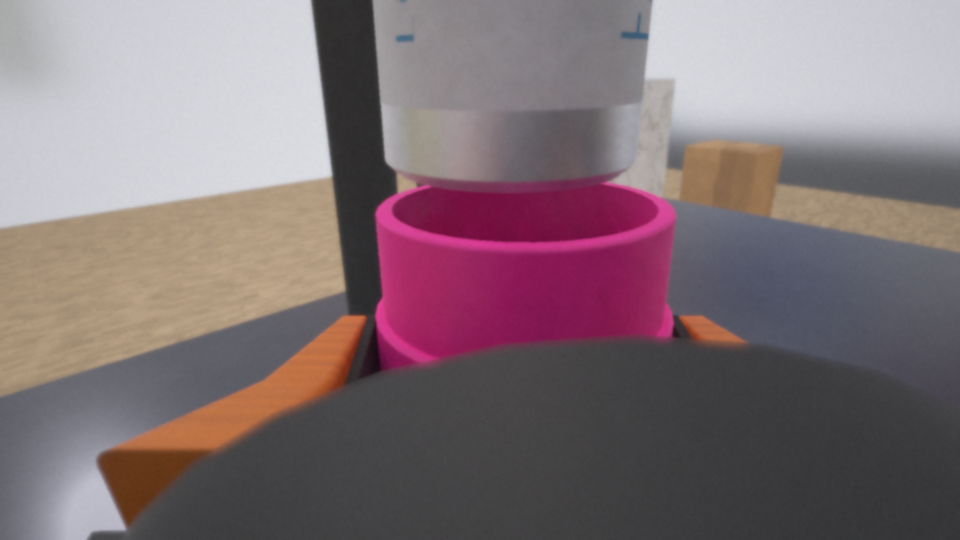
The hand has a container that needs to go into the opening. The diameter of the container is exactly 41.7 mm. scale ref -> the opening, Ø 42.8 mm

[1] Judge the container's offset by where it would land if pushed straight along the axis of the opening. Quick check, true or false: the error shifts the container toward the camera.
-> False

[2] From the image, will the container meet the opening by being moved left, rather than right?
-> No

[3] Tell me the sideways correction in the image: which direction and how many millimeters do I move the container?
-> Right, 2.3 mm
